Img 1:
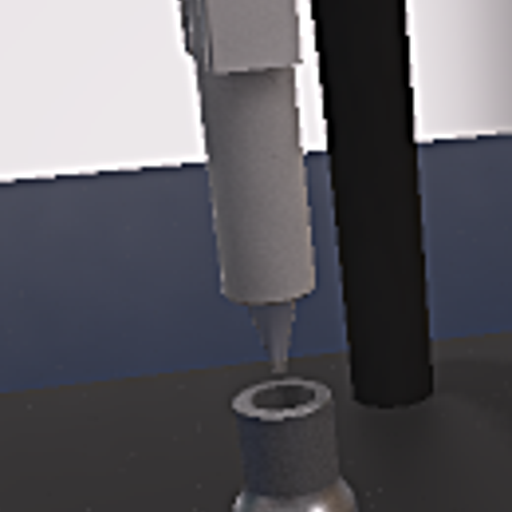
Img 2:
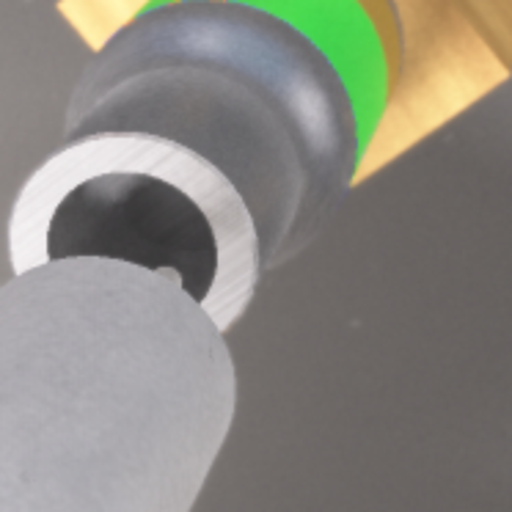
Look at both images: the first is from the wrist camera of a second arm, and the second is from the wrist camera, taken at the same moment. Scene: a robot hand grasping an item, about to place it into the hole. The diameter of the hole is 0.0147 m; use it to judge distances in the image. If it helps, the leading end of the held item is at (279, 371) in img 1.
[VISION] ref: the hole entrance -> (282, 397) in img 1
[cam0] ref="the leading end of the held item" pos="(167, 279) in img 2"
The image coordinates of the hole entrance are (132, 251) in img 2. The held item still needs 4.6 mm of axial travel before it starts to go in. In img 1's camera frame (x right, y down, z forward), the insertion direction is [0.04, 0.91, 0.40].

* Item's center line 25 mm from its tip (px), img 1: (266, 262)
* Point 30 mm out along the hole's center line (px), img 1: (267, 266)
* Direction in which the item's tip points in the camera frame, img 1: [0.04, 0.91, 0.40]
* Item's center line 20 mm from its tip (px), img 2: (98, 385)
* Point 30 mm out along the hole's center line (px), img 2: (17, 410)
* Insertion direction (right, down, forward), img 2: [0.00, -0.31, 0.95]
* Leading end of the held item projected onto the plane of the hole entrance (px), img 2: (180, 258)
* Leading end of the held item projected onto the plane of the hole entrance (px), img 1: (281, 390)
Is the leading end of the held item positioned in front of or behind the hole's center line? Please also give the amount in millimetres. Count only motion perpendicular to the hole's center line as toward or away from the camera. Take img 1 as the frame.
4 mm behind
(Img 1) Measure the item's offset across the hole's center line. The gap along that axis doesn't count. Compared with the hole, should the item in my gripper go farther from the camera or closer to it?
It should go closer to the camera.
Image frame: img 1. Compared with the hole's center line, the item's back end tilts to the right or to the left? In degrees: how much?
0°
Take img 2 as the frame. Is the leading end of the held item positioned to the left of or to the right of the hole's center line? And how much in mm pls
4 mm right
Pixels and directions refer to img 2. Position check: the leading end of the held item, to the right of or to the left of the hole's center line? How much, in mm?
4 mm right
